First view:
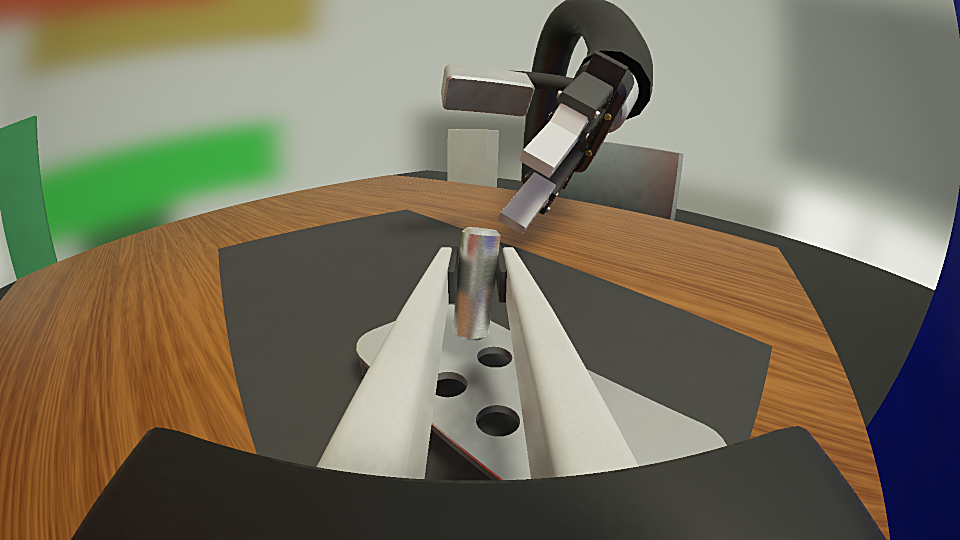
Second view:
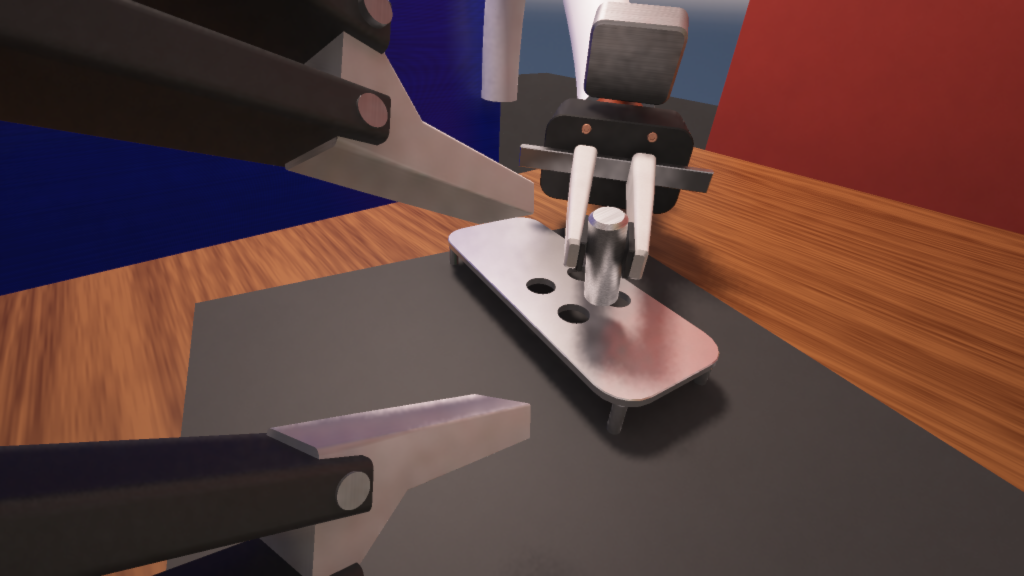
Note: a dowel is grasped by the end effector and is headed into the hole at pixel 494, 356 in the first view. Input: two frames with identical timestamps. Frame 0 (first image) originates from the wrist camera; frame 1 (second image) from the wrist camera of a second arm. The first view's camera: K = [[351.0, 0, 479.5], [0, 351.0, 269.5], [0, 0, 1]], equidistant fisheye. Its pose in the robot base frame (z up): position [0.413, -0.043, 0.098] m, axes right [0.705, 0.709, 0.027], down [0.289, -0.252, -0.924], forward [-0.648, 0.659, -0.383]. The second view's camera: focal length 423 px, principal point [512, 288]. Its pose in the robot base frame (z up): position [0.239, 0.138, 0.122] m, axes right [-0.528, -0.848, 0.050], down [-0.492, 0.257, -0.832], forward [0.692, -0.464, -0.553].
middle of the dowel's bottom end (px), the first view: [470, 334]
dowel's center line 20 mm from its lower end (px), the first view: [475, 281]
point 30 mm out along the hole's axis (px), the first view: [498, 285]
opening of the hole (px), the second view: [573, 313]
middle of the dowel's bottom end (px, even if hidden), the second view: [600, 296]
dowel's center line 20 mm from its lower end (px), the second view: [604, 257]
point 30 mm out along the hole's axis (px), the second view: [584, 249]
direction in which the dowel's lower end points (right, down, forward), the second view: [0.08, 0.72, 0.69]
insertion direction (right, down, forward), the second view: [-0.05, 0.83, 0.55]
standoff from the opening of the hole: 10.1 mm
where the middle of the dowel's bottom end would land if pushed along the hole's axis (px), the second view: [596, 316]
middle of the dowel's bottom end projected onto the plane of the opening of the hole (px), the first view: [469, 356]
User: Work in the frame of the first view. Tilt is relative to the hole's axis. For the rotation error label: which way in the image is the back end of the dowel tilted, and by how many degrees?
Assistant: Right, 4°
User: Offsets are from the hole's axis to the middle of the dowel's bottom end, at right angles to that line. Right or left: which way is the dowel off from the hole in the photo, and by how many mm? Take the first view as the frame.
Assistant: Left, 9.5 mm
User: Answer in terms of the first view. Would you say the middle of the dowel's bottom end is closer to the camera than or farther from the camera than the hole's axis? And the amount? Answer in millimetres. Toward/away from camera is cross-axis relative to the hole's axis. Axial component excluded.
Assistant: 0.7 mm closer
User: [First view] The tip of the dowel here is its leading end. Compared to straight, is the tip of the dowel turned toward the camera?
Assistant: Yes
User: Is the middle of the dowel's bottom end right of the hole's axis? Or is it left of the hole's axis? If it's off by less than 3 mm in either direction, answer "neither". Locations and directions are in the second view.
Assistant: right
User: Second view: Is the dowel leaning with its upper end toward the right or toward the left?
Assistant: Its upper end is leaning toward the left.
